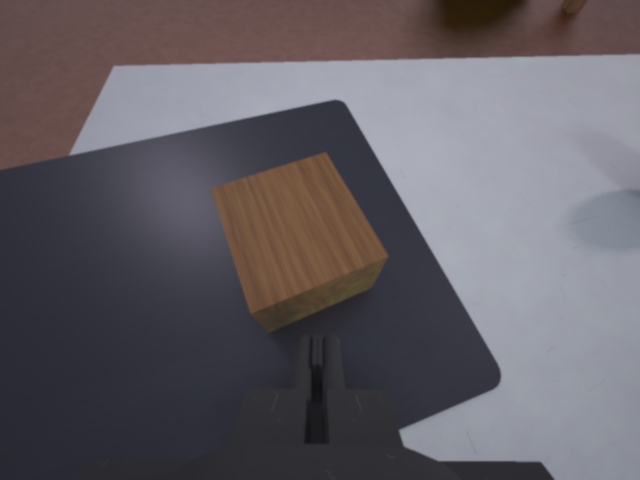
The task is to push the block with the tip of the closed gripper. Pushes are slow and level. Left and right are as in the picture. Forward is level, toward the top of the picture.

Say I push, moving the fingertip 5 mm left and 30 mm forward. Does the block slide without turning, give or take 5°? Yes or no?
Yes
